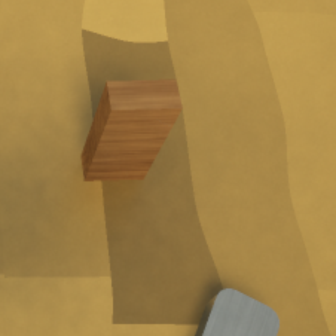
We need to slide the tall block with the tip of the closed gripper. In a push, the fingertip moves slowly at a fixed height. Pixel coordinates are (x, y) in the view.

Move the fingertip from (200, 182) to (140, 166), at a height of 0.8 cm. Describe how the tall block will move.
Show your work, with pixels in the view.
In the view, it goes mostly left.
The center of mass is at (126, 134). Projected to the push's height, it's at (115, 160).
The push's line passes through the center of mass.
Pushing left, through the center of mass, slides it with almost no turn.
Answer: It slides along with almost no turn.
